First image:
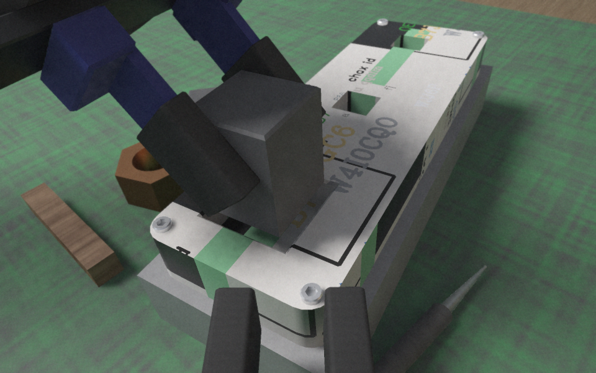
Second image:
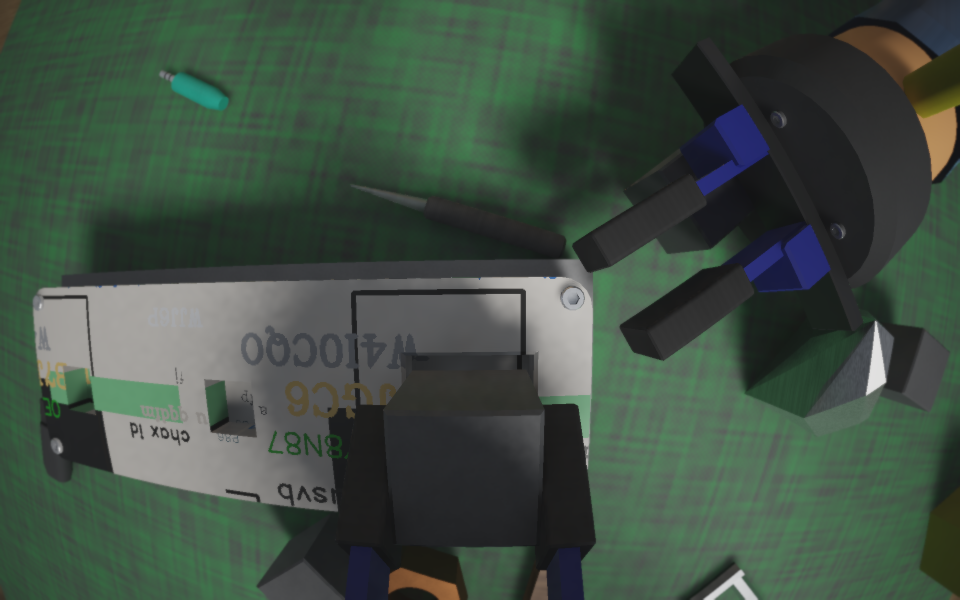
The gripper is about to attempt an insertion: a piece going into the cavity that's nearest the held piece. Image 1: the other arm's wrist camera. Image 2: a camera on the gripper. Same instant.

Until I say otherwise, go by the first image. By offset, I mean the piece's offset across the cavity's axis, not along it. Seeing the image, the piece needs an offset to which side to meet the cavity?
The right
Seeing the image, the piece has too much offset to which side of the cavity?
The left
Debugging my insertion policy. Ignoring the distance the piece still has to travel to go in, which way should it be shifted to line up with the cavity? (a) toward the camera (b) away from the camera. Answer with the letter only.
a
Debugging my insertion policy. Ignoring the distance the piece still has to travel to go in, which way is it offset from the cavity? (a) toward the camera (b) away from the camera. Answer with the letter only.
b
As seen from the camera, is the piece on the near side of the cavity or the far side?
far
